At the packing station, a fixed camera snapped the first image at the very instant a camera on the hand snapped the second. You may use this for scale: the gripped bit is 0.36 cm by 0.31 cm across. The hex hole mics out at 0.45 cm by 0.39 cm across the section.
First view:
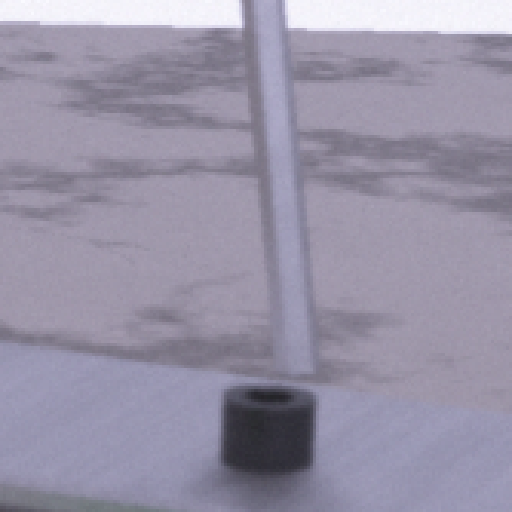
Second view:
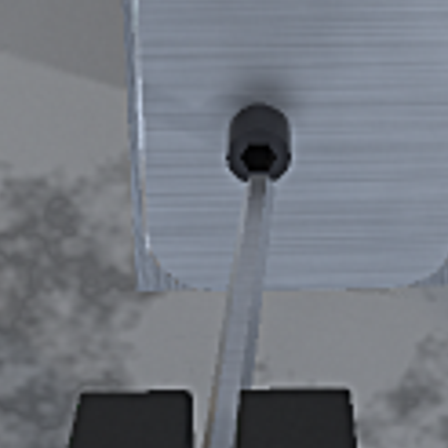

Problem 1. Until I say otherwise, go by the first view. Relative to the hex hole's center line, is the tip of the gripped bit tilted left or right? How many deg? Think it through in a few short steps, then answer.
Tip at x=298, y=372
20 mm back along its center line: x=274, y=126
If it were straight, that would be at x=310, y=125
The difference has a component of 35.7 px left
At about 12.8 px/mm, that's 35.7 / 12.8 = 2.8 mm
Its tail end leans asin(2.8 / 20) = 8° that way, so its tip points right
Answer: 8° right
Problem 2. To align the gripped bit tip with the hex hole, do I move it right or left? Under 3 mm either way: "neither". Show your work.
Tip at x=298, y=372, hex hole at x=269, y=396
Gap along the axis ≈ 2.2 mm
Pushed straight in, it lands at x=297, y=399
Its miss has a component of 27.7 px right
Scale that way ≈ 12.59 px/mm
Offset = 27.7 / 12.59 = 2.2 mm
Answer: neither
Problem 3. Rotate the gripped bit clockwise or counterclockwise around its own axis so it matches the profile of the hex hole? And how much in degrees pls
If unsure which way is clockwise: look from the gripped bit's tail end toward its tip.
Hard to tell from this view: somewhere between 10° clockwise and 18° counterclockwise. A closer look or another angle would help.
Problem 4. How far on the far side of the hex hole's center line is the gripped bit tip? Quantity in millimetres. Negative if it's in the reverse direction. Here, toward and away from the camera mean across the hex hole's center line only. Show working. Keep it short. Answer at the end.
The first view: tip at x=298, y=372, hex hole at x=269, y=396
The second view: tip at x=260, y=185, hex hole at x=258, y=157
Let g be the gap along the axis, d the offset away from the first view's camera, and s the offset to the right in the first view
s ≈ 2.2 mm
In the first view it looks 2.0 mm out along the axis: 0.97 g + 0.25 d = 2.0
In the second view it looks 0.3 mm across the axis (right is positive): 0.92 d + 0.39 s = 0.3
Solving: g = 2.2 mm, d = -0.6 mm
Answer: -0.6
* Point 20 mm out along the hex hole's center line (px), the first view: x=281, y=150
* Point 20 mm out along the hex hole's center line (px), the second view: x=255, y=271
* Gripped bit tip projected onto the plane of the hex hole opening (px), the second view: x=260, y=174
